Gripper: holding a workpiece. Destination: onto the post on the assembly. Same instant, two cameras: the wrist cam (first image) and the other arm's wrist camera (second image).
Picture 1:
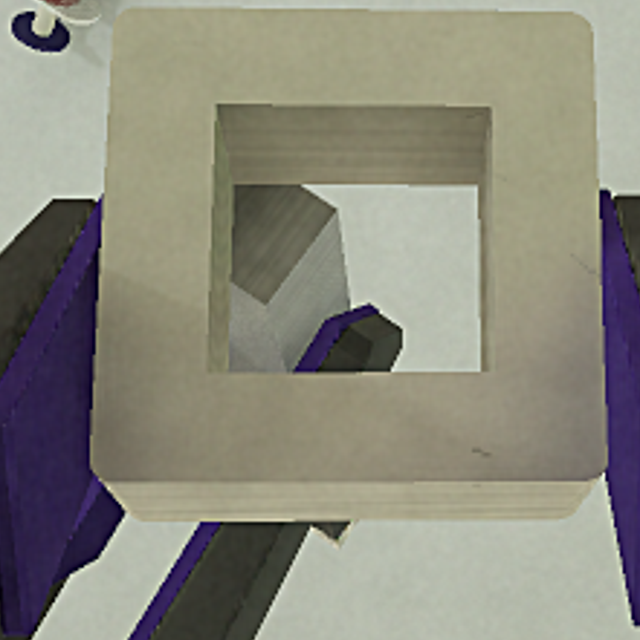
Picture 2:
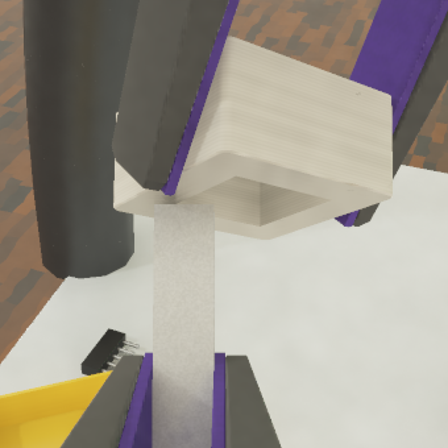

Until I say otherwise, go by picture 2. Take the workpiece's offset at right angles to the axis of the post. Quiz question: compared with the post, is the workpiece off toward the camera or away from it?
Toward it
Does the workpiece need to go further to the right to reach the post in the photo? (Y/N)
N
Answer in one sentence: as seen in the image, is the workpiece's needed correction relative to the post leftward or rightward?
Its needed correction is leftward.
